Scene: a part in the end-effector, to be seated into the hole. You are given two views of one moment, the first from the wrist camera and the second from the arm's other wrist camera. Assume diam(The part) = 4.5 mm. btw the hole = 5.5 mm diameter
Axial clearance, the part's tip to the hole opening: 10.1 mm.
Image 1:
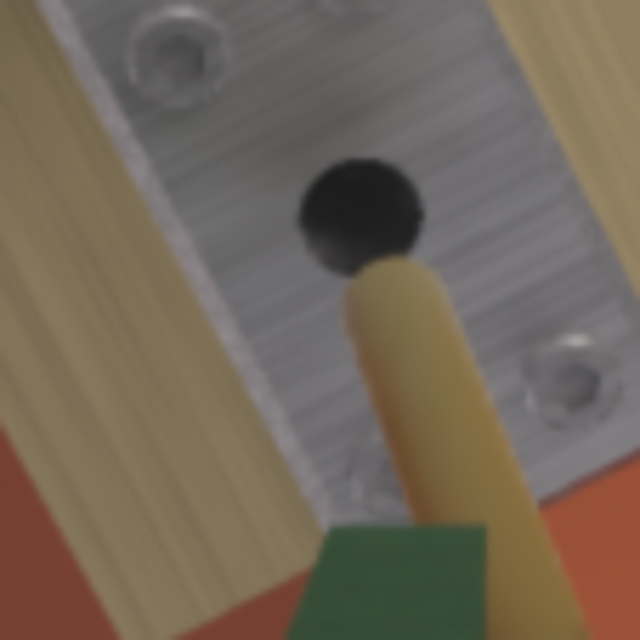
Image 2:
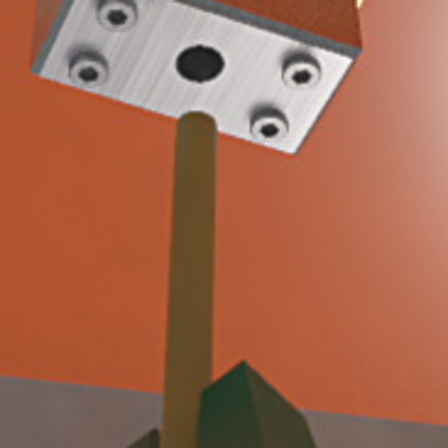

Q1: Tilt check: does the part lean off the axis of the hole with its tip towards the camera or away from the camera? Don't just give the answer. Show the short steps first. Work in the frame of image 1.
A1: If it were straight, the part would be seen about 21° from end-on
It's seen about 23° from end-on
Its back end leans 23 - 21 = 2° away from the camera, so its tip points towards the camera
So: towards
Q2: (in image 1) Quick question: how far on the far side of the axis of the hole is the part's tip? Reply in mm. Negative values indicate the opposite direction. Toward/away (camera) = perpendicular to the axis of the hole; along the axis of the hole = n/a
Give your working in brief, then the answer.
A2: Image 1: tip at x=394, y=306, hole at x=360, y=218
Image 2: tip at x=196, y=125, hole at x=199, y=64
Let g be the gap along the axis, d the offset away from image 1's camera, and s the offset to the right in image 1
s ≈ -0.1 mm
In image 1 it looks 3.9 mm out along the axis: 0.33 g + 0.94 d = 3.9
In image 2 it looks 6.3 mm out along the axis: 0.65 g - 0.38 d + 0.66 s = 6.3
Solving: g = 10.1 mm, d = 0.6 mm
So: 0.6
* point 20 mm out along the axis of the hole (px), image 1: x=423, y=377
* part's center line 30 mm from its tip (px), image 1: x=514, y=615
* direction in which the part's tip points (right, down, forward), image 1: [-0.19, -0.25, 0.95]
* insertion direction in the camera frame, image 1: [-0.18, -0.22, 0.96]
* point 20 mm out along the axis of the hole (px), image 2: x=201, y=194
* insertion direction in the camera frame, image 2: [-0.02, -0.68, 0.74]
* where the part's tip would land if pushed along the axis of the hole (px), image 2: x=195, y=61
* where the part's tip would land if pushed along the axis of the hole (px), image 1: x=364, y=230
